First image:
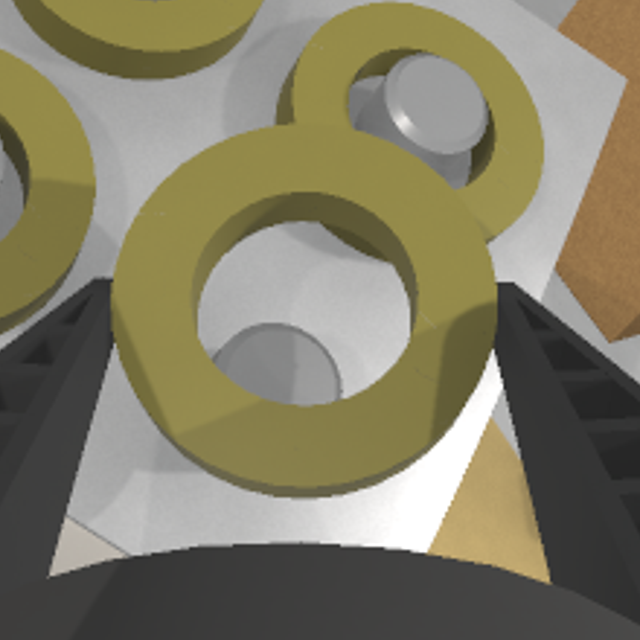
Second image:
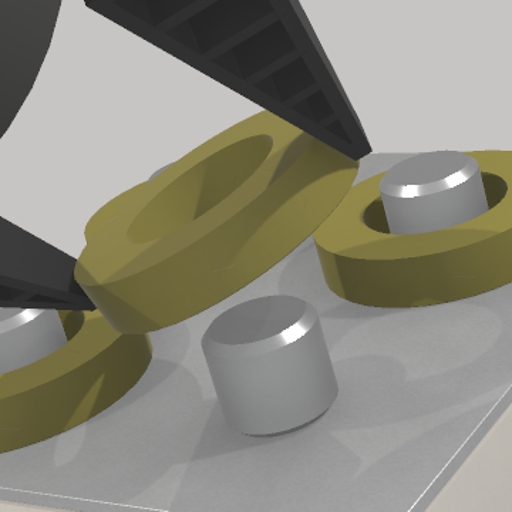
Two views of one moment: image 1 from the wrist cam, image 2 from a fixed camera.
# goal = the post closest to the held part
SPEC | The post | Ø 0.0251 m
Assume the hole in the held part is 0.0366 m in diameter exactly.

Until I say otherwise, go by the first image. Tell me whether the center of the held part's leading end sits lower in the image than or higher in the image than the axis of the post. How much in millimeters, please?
higher, 7 mm
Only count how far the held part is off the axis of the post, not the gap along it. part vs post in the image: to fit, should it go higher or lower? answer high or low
low
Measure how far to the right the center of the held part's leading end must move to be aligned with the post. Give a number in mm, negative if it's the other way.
1
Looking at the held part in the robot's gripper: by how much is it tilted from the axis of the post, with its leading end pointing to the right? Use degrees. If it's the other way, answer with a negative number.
18.7
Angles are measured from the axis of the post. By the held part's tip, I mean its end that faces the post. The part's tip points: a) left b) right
b
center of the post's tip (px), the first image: [282, 383]
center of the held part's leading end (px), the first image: [304, 319]
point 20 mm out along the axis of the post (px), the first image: [319, 354]
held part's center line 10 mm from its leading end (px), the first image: [304, 300]
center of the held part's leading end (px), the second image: [234, 236]
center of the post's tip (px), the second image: [256, 319]
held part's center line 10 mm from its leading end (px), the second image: [207, 199]
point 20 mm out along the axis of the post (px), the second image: [231, 232]
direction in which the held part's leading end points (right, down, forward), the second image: [0.53, 0.79, 0.30]
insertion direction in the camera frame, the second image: [0.23, 0.91, 0.34]
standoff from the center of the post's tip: 16 mm
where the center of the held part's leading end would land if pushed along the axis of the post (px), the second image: [254, 305]
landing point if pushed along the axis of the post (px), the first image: [275, 345]
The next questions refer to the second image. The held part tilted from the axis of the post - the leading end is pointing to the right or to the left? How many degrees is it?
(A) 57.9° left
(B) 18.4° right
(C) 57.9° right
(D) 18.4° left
B
